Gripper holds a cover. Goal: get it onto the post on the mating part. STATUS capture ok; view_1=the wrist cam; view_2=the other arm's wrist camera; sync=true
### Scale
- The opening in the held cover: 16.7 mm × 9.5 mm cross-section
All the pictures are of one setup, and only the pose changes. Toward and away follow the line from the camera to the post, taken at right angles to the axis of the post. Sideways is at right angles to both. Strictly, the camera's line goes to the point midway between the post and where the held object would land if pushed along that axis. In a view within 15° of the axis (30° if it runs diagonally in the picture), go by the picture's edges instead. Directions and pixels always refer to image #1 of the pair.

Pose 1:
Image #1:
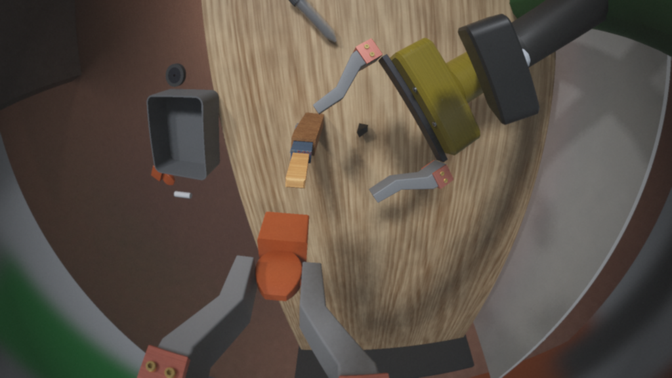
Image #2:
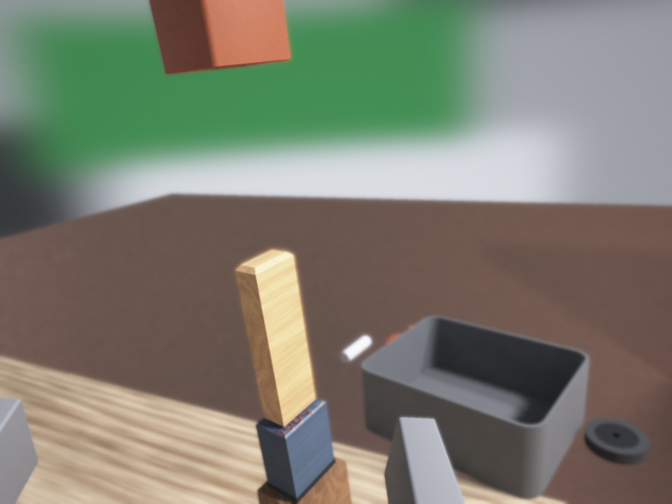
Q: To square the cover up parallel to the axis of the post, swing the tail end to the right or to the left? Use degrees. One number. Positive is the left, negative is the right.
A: 0
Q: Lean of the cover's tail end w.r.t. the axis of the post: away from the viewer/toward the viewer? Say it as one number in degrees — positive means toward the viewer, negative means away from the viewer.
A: 0
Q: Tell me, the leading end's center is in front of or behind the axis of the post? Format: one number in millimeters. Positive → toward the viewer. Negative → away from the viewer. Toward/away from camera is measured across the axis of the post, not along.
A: 0.0
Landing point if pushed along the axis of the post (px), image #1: (295, 184)

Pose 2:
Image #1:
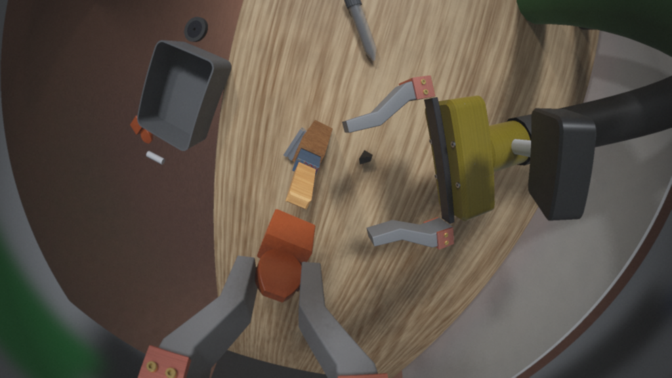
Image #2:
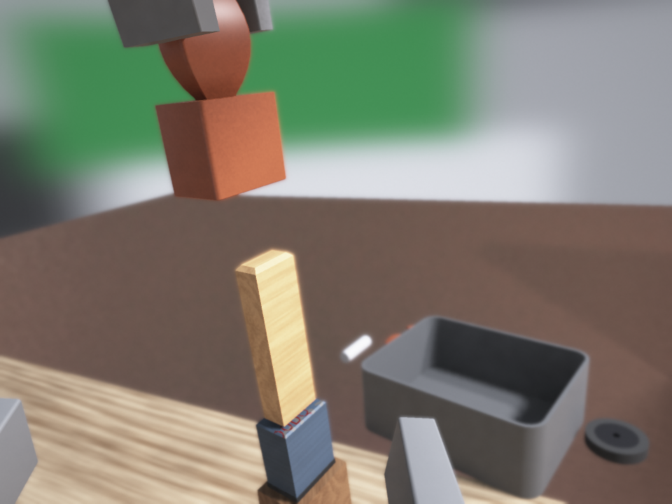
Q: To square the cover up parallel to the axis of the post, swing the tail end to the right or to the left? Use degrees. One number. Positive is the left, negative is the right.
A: -1
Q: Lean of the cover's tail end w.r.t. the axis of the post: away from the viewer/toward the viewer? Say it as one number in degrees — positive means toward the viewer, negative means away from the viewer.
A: 0
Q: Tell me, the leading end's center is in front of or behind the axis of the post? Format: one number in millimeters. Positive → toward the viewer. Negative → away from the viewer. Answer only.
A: -7.6
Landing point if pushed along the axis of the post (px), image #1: (294, 210)

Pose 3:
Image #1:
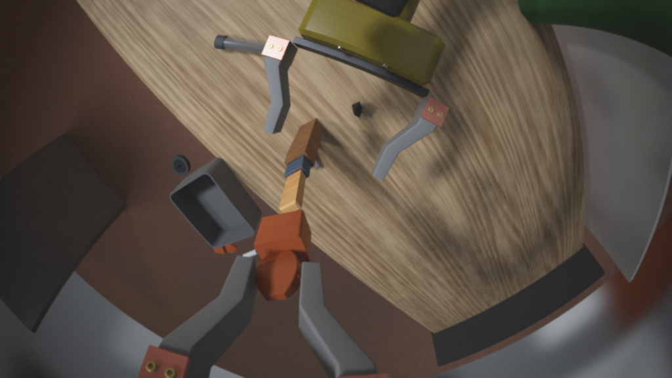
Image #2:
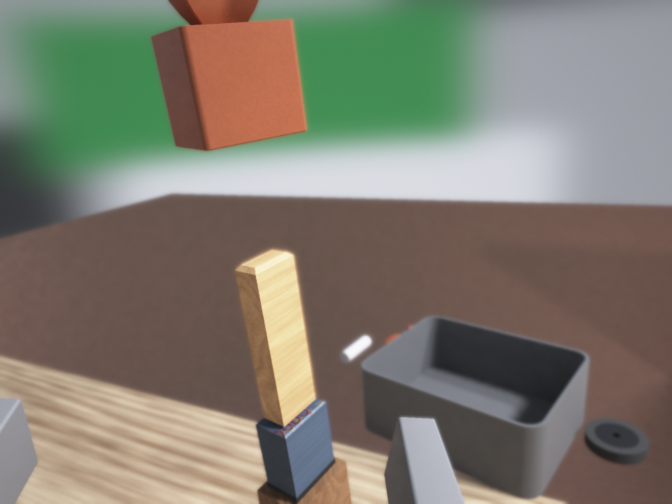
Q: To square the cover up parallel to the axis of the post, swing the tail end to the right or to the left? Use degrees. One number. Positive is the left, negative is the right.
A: 0
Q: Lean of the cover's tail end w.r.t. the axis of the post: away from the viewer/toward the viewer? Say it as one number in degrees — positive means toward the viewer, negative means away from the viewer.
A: 0
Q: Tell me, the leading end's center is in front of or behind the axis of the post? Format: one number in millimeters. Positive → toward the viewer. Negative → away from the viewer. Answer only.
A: 13.8
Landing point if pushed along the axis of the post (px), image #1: (292, 194)

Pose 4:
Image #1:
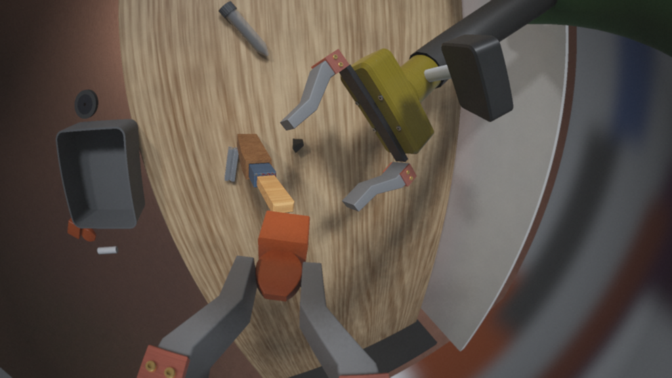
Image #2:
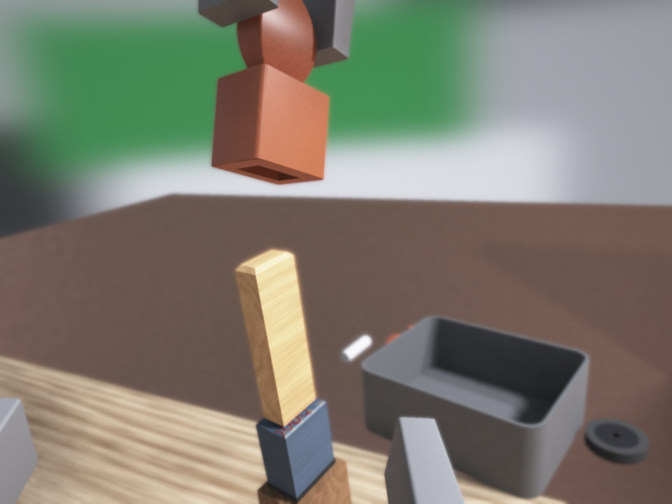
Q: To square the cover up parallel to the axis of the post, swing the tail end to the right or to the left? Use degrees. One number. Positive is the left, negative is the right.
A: -25
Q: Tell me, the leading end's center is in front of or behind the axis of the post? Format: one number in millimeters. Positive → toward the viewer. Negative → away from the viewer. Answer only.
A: 4.5
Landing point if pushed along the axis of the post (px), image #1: (276, 207)
